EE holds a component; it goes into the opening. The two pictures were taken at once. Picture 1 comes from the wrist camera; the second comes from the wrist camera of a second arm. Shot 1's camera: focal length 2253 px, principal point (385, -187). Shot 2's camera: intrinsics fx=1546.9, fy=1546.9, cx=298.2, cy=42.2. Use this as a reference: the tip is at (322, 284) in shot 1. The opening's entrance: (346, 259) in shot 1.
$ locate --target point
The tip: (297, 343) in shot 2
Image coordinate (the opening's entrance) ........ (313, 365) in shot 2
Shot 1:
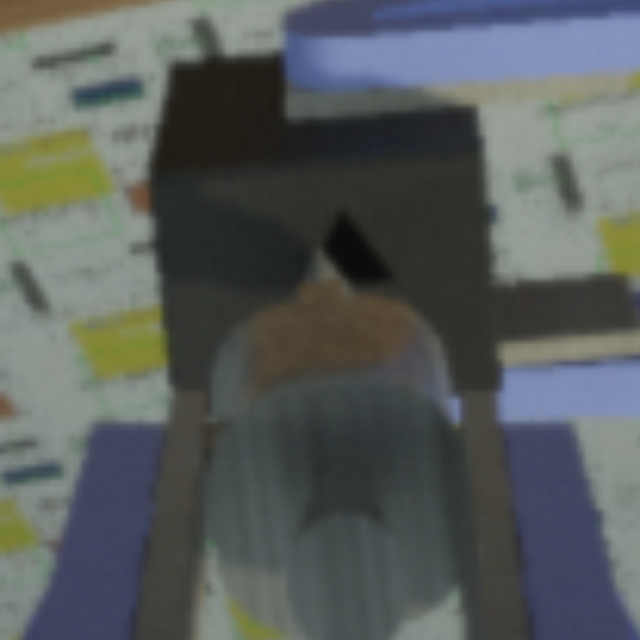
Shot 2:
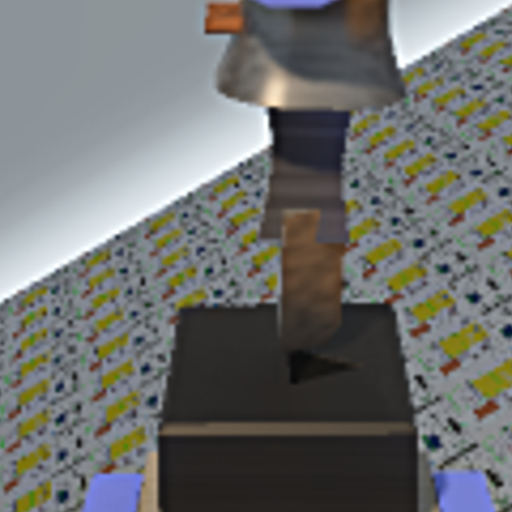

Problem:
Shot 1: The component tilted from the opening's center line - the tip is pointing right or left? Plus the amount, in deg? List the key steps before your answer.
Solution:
Tip at (322, 284)
30 mm back along its center line: (335, 443)
If it were straight, that would be at (322, 465)
The difference has a component of 13.7 px right
At about 14.79 px/mm, that's 13.7 / 14.79 = 0.9 mm
Its rear end leans asin(0.9 / 30) = 2° that way, so its tip points left
Final answer: Left, 2°
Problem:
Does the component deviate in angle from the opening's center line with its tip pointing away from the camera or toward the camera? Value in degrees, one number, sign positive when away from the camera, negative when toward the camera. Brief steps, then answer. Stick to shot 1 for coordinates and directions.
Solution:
If it were straight, the component would be seen about 23° from end-on
It's seen about 21° from end-on
Its rear end leans 23 - 21 = 2° toward the camera, so its tip points away from the camera
Final answer: 2
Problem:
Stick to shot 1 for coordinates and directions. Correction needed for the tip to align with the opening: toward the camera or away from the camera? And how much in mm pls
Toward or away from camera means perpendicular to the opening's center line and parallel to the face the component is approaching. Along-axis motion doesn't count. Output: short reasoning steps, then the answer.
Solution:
Shot 1: tip at (322, 284), opening at (346, 259)
Shot 2: tip at (297, 343), opening at (313, 365)
Let g be the gap along the axis, d the offset away from shot 1's camera, and s the offset to the right in shot 1
s ≈ -1.9 mm
In shot 1 it looks 1.9 mm out along the axis: 0.39 g + 0.92 d + 0.01 s = 1.9
In shot 2 it looks 2.0 mm out along the axis: 0.91 g + 0.02 d - 0.41 s = 2.0
Solving: g = 1.3 mm, d = 1.5 mm
Final answer: Toward, 1.5 mm
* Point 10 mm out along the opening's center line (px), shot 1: (347, 311)
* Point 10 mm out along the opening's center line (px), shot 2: (313, 261)
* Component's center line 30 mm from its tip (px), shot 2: (313, 25)
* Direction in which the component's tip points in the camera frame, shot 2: [-0.04, 0.97, 0.25]
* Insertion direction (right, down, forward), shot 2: [0.00, 0.98, 0.22]
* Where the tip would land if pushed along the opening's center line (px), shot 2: (297, 356)
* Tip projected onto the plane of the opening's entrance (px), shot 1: (322, 278)
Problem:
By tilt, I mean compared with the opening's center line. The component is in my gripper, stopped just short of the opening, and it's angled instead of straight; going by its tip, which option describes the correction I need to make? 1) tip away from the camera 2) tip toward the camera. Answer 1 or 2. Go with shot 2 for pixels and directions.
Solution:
2
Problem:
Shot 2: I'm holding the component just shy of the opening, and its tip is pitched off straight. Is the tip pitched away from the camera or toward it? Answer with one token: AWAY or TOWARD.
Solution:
AWAY
